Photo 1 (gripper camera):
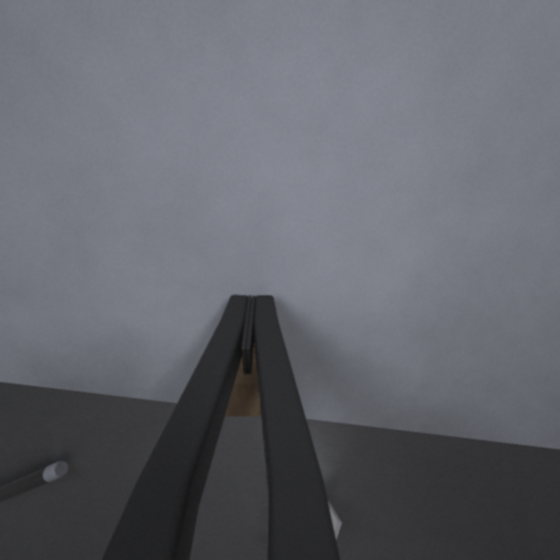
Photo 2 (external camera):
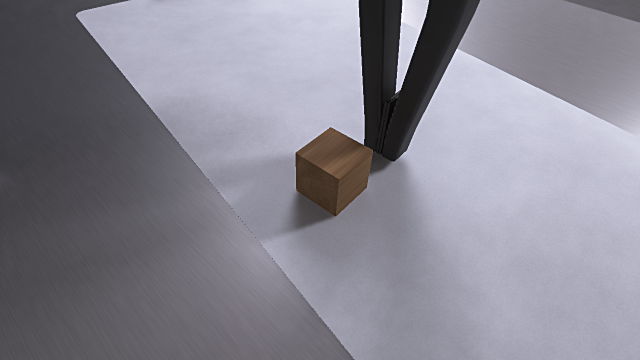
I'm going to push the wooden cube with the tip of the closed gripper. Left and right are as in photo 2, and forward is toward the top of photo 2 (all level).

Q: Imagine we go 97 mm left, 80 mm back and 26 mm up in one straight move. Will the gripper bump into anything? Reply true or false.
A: true
